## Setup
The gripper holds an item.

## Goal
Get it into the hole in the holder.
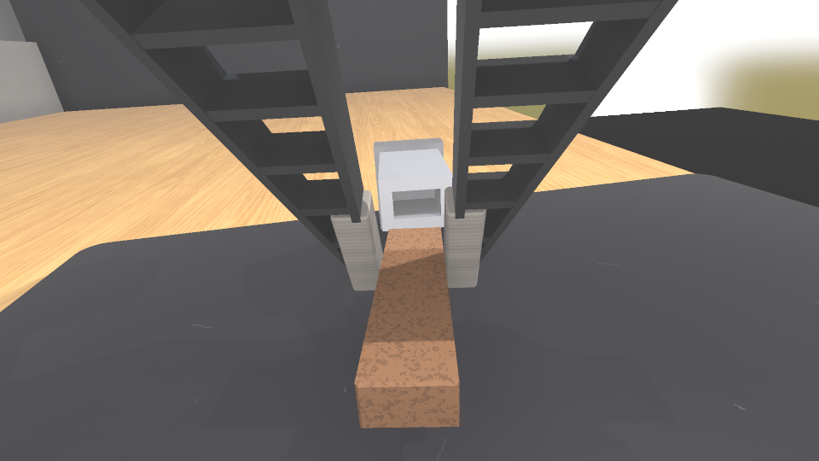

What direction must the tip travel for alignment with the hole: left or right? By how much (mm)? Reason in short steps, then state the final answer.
Tip at (415, 241), hole at (417, 204)
Gap along the axis ≈ 24.1 mm
Pushed straight in, it lands at (411, 214)
Its miss has a component of 7.8 px left
Scale that way ≈ 2.54 px/mm
Offset = 7.8 / 2.54 = 3.1 mm
Answer: Right, 3.1 mm
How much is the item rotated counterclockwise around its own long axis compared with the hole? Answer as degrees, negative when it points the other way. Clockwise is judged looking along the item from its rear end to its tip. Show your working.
Across its tip, its midline runs from (391, 242) to (439, 240)
Matched to the hole, that would run from (391, 242) to (439, 240)
So it's rolled about 0°
Answer: 0
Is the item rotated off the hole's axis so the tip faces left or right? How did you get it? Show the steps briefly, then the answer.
Tip at (415, 241)
50 mm back along its center line: (411, 330)
If it were straight, that would be at (431, 338)
The difference has a component of 17.9 px left
At about 4.52 px/mm, that's 17.9 / 4.52 = 4.0 mm
Its rear end leans asin(4.0 / 50) = 5° that way, so its tip points right
Answer: Right
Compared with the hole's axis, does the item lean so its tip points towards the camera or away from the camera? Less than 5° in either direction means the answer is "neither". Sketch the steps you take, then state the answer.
If it were straight, the item would be seen about 26° from end-on
It's seen about 23° from end-on
Its rear end leans 26 - 23 = 3° towards the camera, so its tip points away from the camera
Answer: neither
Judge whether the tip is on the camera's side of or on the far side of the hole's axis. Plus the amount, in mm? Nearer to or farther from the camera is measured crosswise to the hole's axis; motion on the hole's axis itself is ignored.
Far side, 4.0 mm
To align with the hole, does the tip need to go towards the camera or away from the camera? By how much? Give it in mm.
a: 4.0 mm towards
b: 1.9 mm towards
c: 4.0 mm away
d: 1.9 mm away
a
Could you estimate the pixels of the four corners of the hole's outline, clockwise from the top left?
(392, 191), (440, 188), (441, 215), (394, 219)
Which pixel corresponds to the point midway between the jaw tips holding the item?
(414, 275)
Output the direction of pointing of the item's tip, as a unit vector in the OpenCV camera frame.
[0.03, -0.36, 0.93]
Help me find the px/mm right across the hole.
2.6
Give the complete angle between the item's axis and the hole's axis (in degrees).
6°
